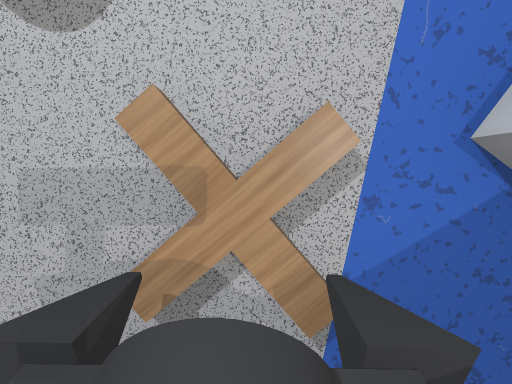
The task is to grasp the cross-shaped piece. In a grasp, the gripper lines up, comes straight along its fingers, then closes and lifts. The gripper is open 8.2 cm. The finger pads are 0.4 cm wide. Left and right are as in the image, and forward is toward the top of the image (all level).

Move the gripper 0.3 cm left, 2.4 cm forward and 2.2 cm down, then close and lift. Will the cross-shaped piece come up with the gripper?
Yes.

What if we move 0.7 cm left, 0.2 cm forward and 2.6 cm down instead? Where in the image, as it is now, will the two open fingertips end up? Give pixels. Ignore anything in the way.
(149, 251) and (301, 253)

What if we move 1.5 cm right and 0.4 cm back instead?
(176, 284) and (360, 286)

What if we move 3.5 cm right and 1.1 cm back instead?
(221, 299) and (405, 302)
